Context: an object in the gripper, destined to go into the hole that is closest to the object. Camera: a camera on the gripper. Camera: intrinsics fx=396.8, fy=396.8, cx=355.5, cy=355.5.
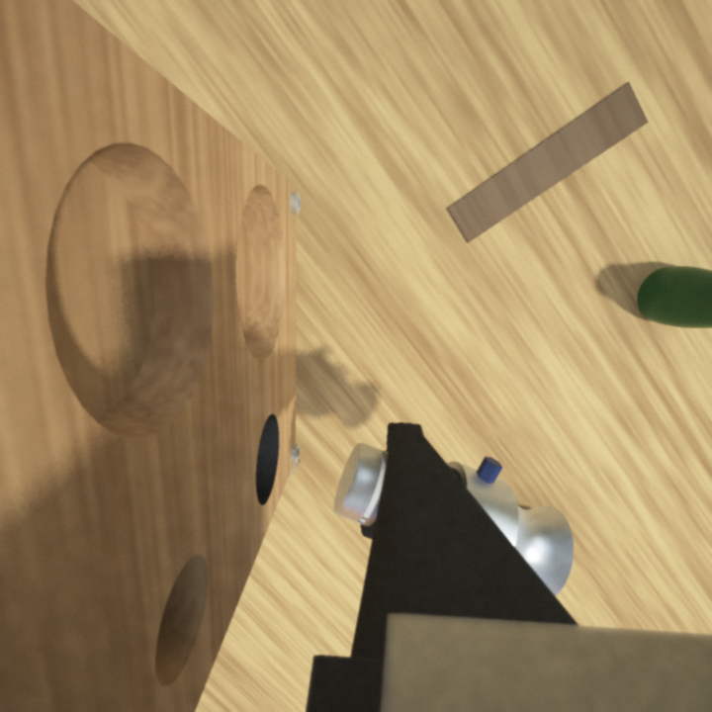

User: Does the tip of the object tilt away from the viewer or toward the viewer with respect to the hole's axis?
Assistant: Toward
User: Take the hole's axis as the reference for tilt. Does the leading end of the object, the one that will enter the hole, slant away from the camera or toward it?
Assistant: toward
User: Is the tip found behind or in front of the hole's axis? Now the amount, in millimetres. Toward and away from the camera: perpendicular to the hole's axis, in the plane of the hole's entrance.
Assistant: 9.3 mm behind
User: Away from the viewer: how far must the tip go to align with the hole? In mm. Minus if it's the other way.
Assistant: -9.3
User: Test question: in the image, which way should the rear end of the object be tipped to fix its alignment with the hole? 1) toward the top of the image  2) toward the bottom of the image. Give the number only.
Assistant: 1
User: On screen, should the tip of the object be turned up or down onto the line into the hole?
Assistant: down
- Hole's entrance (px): (268, 458)
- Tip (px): (346, 476)
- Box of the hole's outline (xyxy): [255, 413, 279, 505]
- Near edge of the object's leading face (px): (352, 479)
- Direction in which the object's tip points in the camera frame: [-0.92, -0.38, -0.08]
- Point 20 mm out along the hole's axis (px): (341, 462)
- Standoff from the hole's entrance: 21.3 mm
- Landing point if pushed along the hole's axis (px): (274, 471)
